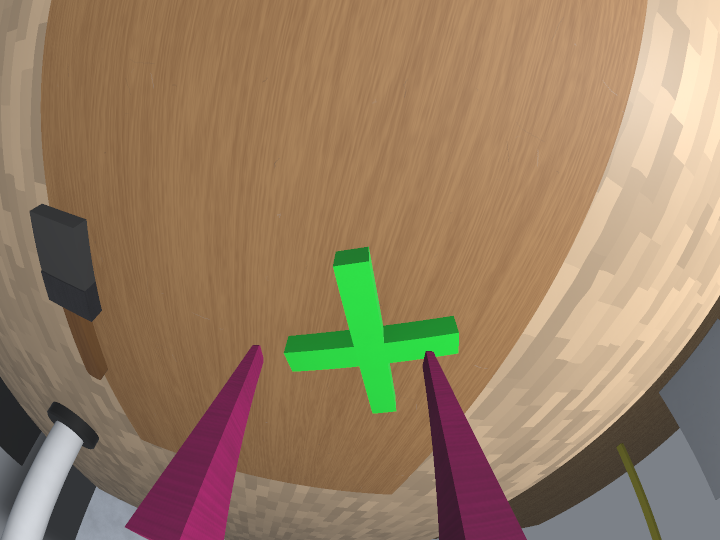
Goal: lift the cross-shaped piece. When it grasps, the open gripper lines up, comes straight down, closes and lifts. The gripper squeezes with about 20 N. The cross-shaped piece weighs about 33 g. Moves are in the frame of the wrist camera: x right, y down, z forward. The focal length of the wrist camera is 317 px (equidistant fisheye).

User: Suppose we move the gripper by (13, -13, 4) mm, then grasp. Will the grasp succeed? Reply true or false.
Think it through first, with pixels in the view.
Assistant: Open fingertips: (286, 326) and (447, 330)
Their height above the table: 6 mm
Way in: a finger hits the cross-shaped piece at (451, 332).
Answer: false

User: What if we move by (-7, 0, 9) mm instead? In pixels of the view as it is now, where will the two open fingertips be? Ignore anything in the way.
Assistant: (254, 347) and (407, 353)

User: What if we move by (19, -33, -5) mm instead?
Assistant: (293, 290) and (464, 293)

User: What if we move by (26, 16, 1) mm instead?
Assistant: (312, 383) and (469, 383)
